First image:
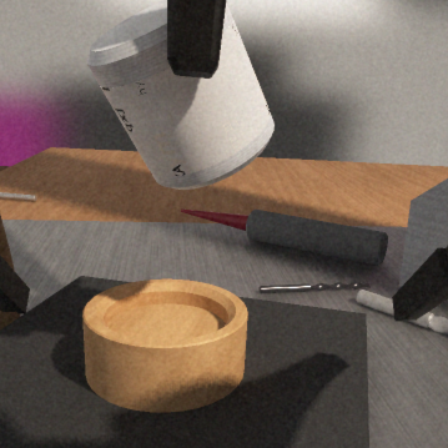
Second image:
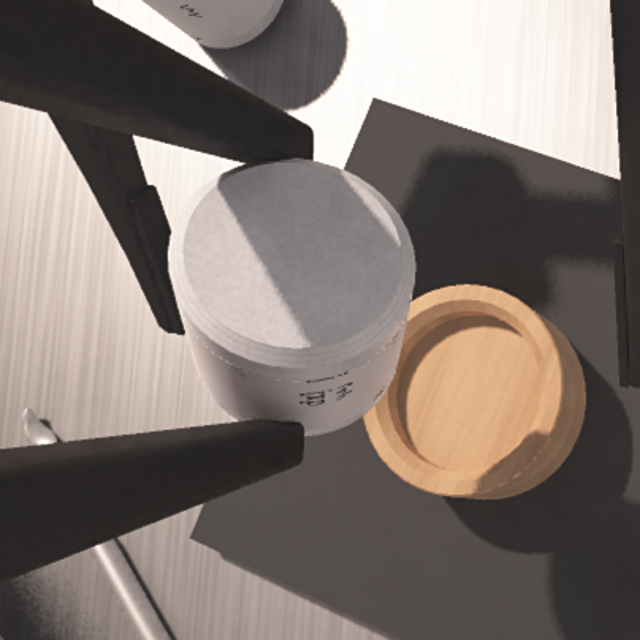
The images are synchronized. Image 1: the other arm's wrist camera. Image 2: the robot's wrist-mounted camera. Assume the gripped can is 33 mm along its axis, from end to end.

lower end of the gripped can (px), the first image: [216, 155]
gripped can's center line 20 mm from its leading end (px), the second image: [297, 295]
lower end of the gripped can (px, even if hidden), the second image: [299, 348]
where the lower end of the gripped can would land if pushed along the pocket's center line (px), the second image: [406, 384]
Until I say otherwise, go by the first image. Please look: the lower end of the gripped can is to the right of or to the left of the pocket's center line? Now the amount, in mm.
right, 11.6 mm
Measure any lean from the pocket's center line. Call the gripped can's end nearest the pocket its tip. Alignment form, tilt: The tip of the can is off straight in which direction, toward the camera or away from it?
The tip is off straight by 17.0° away from the camera.
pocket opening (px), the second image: [459, 389]
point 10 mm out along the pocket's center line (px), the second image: [439, 382]
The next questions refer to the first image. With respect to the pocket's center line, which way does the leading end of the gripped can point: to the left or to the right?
right
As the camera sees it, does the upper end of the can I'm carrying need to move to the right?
Yes
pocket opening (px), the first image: [167, 307]
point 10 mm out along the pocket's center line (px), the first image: [167, 272]
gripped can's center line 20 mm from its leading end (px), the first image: [178, 78]
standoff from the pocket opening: 41.0 mm
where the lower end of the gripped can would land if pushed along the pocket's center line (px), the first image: [210, 308]
